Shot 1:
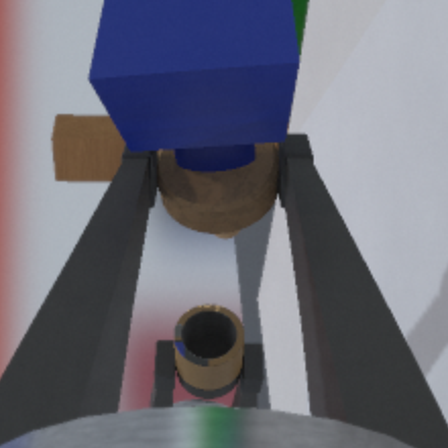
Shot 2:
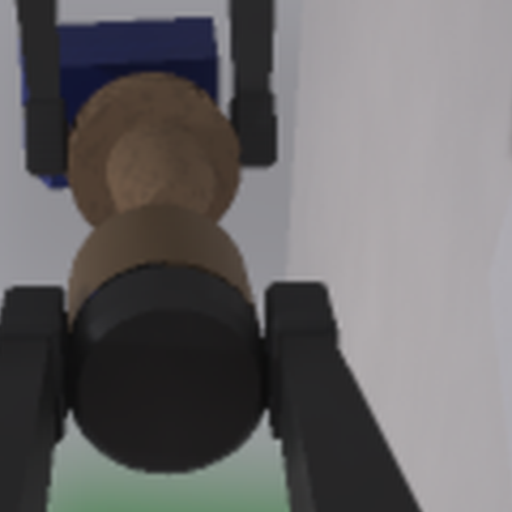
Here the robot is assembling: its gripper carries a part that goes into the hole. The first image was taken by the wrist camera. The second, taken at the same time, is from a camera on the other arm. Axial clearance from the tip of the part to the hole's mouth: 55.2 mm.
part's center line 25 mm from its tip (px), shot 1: x=218, y=174
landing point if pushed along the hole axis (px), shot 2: x=193, y=336
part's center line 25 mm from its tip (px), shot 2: x=152, y=162

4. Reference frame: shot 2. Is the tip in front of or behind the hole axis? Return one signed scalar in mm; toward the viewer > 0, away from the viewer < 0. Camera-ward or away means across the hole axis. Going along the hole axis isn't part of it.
-8.6

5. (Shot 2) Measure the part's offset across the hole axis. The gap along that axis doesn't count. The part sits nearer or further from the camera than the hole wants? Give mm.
Further, 8.6 mm.
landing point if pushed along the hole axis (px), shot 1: x=223, y=315
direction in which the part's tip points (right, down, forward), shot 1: [0.14, 0.66, 0.74]
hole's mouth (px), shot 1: x=209, y=334
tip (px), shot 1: x=226, y=227
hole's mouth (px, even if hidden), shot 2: x=158, y=287

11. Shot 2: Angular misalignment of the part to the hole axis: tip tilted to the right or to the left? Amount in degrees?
6° right

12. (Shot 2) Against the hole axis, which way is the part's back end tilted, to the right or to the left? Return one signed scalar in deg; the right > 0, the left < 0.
-6
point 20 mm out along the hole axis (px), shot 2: x=152, y=236
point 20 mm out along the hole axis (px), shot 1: x=209, y=307
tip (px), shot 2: x=173, y=206
